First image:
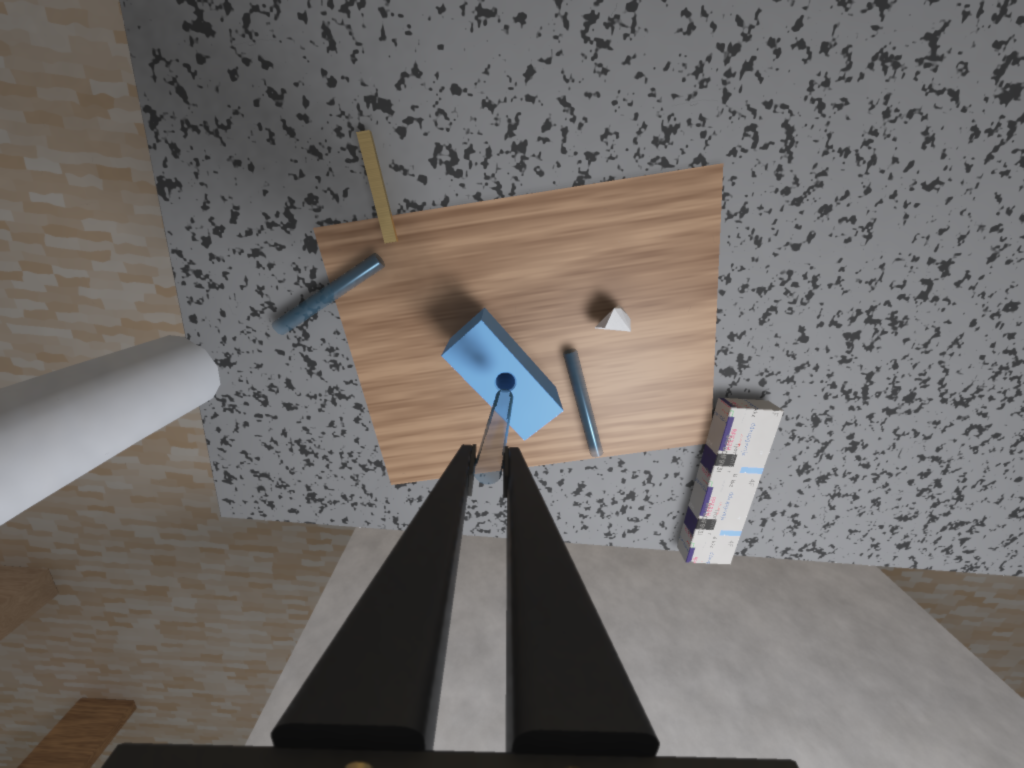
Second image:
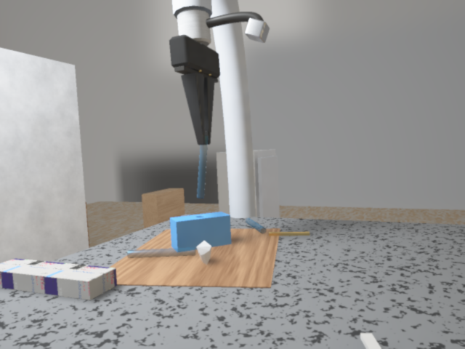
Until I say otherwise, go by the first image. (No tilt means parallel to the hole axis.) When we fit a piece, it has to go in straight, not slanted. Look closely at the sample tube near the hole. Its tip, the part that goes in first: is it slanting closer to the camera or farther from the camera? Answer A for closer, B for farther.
B
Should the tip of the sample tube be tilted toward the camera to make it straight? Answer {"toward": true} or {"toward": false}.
{"toward": true}
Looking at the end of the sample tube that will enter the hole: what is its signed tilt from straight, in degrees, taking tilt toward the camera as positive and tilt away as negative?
-6°
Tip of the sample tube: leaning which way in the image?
Right
